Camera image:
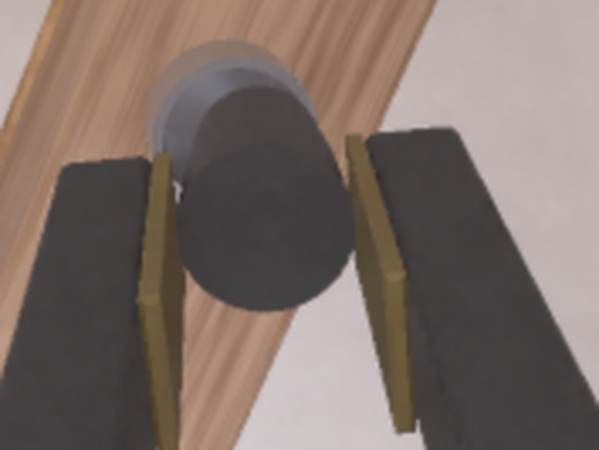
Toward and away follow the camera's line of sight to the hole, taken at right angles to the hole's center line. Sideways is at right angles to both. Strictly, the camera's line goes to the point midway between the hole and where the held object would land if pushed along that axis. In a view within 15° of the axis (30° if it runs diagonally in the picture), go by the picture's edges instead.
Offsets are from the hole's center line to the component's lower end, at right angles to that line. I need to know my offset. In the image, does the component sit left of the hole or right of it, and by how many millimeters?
Right of it, 1.7 mm
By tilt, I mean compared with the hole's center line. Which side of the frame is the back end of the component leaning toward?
Left
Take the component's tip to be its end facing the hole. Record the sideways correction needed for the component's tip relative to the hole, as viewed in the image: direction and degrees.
Left, 8°
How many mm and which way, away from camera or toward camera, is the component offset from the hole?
1.2 mm away from the camera.
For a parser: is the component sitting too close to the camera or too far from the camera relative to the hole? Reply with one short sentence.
It is too far from the camera.
